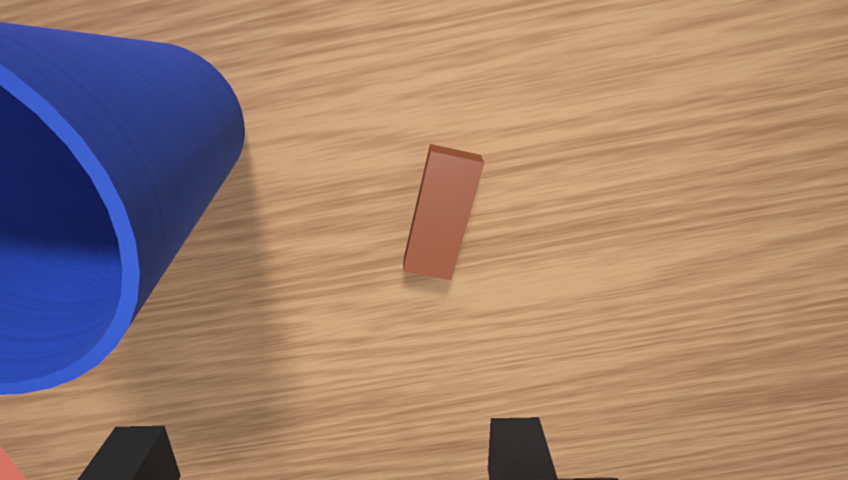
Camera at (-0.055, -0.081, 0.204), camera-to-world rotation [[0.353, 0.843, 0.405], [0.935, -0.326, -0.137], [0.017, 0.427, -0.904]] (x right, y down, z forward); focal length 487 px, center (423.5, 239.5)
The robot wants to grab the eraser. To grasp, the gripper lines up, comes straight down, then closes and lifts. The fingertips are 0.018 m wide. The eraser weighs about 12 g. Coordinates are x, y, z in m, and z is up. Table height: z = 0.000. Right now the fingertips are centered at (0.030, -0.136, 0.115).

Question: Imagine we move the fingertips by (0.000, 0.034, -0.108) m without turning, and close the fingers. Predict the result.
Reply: It's held firmly, and lifts cleanly.
